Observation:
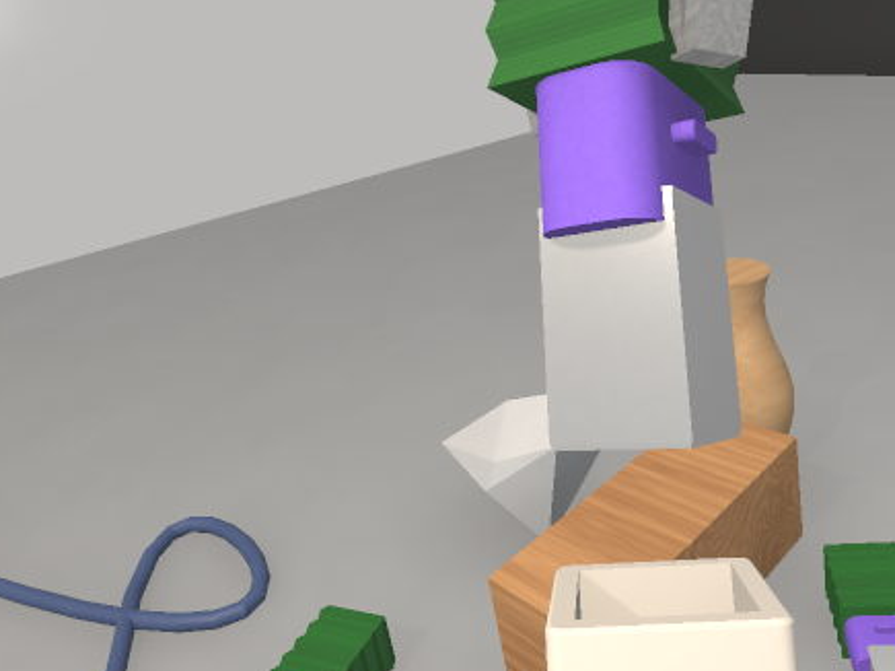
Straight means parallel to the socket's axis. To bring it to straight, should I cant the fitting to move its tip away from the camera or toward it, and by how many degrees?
Tip away from the camera, 3°
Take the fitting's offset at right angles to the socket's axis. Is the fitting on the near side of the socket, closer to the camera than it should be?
Yes
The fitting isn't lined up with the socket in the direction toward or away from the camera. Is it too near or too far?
Too near
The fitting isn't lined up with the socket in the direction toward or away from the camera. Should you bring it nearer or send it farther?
Farther
